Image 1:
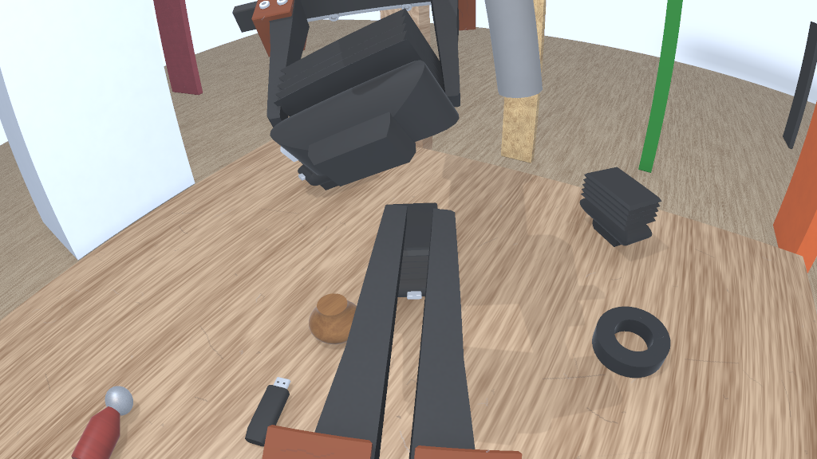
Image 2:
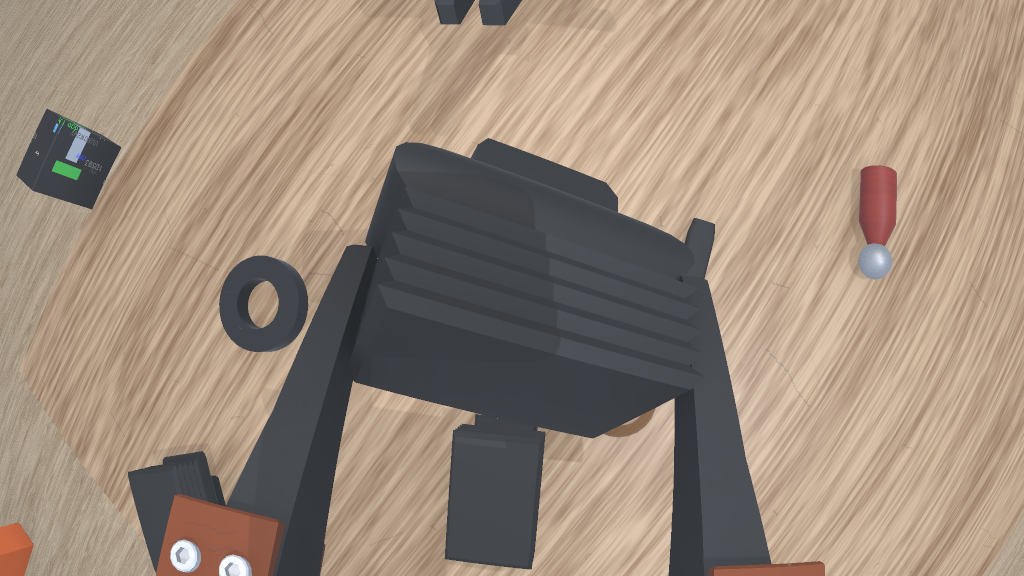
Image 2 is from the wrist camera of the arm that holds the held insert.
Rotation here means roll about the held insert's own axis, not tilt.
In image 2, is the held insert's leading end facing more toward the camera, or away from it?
away

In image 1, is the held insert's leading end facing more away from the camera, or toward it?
toward

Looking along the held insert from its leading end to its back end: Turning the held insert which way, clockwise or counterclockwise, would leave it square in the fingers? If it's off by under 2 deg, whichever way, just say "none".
clockwise
